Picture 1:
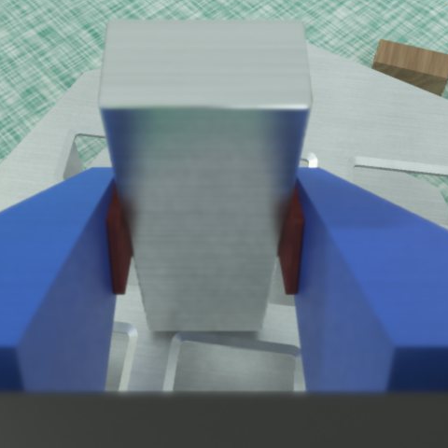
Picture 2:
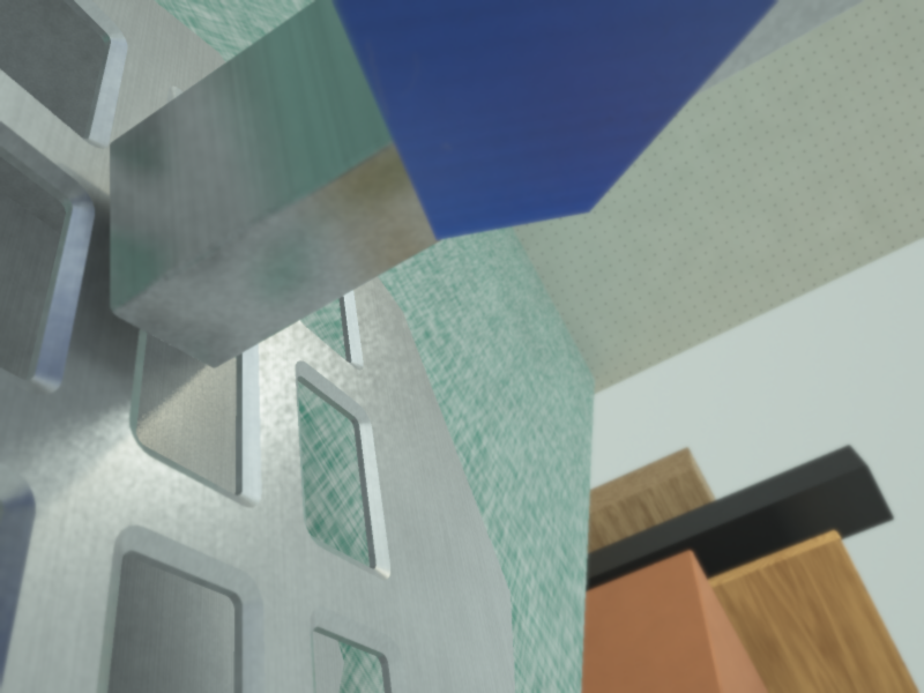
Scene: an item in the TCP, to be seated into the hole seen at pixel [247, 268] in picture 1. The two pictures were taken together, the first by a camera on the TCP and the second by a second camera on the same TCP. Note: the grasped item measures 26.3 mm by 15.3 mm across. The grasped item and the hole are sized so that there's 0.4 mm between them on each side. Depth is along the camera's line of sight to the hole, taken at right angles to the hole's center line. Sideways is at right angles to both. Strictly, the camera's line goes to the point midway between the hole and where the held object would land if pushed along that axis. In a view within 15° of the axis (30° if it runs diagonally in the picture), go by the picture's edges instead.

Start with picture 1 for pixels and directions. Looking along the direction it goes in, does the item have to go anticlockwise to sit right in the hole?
No

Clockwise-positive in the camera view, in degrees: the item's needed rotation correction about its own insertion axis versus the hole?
8°

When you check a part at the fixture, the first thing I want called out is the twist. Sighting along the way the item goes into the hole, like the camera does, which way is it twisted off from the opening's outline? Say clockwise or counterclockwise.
counterclockwise

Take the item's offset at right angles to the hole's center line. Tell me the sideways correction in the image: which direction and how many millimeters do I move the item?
Right, 9.5 mm

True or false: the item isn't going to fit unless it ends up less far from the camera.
False
